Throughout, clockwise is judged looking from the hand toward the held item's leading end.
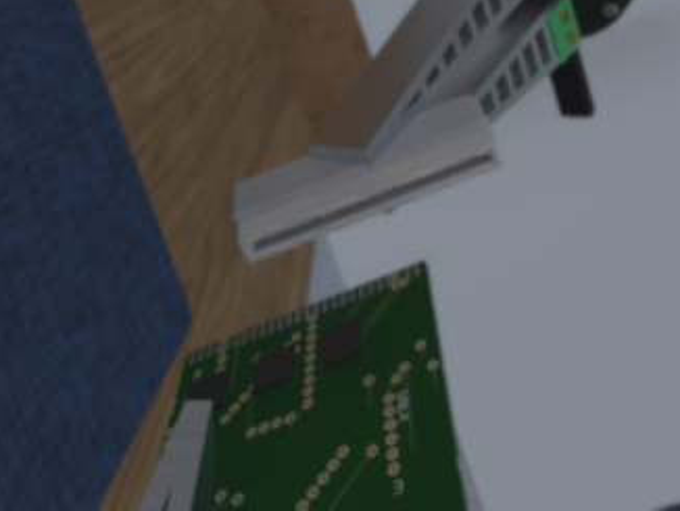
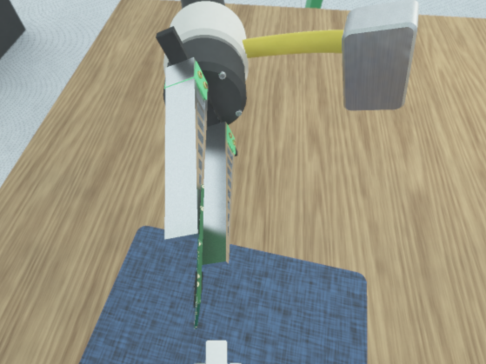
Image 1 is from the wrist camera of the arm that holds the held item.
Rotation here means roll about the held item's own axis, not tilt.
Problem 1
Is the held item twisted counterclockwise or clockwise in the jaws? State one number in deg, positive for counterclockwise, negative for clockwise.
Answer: +27

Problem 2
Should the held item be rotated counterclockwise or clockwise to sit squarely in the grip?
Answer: Clockwise
